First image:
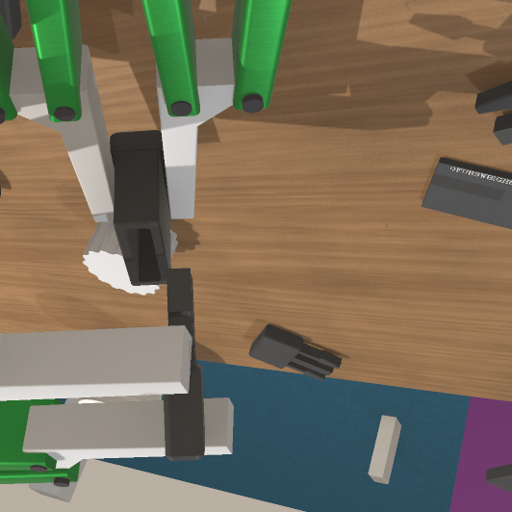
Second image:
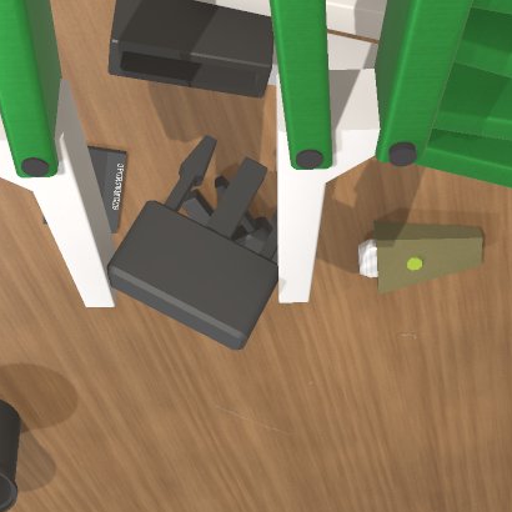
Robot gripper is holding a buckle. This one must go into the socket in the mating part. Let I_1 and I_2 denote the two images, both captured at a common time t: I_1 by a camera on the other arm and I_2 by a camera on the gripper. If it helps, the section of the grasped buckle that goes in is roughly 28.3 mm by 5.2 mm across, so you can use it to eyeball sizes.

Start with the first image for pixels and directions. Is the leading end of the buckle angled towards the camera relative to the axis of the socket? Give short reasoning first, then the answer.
If it were straight, the buckle would be seen about 63° from end-on
It's seen about 84° from end-on
Its back end leans 84 - 63 = 21° away from the camera, so its leading end points towards the camera
So: yes
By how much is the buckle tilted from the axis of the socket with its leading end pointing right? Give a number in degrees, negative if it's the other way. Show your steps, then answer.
Leading end at (180, 274)
30 mm back along its center line: (185, 404)
If it were straight, that would be at (183, 398)
The difference has a component of 3.4 px right
At about 4.5 px/mm, that's 3.4 / 4.5 = 0.8 mm
Its back end leans asin(0.8 / 30) = 2° that way, so its leading end points left
So: -2
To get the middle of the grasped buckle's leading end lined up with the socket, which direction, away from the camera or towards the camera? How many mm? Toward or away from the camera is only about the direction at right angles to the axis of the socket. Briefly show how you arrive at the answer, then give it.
The first image: leading end at (180, 274), socket at (144, 256)
The second image: leading end at (255, 167), socket at (189, 71)
Let g be the gap along the axis, d the offset away from the first image's camera, and s the offset to the right in the first image
s ≈ 8.9 mm
In the first image it looks 4.0 mm out along the axis: 0.88 g + 0.48 d - 0.01 s = 4.0
In the second image it looks 16.8 mm across the axis (right is positive): -0.99 d - 0.14 s = 16.8
Solving: g = 14.6 mm, d = -18.2 mm
So: away, 18.2 mm
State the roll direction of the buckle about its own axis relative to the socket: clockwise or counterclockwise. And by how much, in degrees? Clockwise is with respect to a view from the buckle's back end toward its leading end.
clockwise, 2°
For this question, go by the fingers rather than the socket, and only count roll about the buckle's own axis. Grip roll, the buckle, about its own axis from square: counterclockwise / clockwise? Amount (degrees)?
clockwise, 15°
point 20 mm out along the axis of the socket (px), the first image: (144, 326)
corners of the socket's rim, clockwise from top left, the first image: (124, 229), (150, 228), (161, 281), (139, 282)
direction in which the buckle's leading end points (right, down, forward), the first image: [-0.04, -0.99, 0.12]
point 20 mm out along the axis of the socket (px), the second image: (180, 149)
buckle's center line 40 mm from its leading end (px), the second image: (174, 310)
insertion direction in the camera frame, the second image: [0.07, -0.92, 0.39]
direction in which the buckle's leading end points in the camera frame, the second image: [0.42, -0.81, 0.42]
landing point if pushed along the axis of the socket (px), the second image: (259, 113)
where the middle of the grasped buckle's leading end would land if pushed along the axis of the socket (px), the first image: (179, 221)
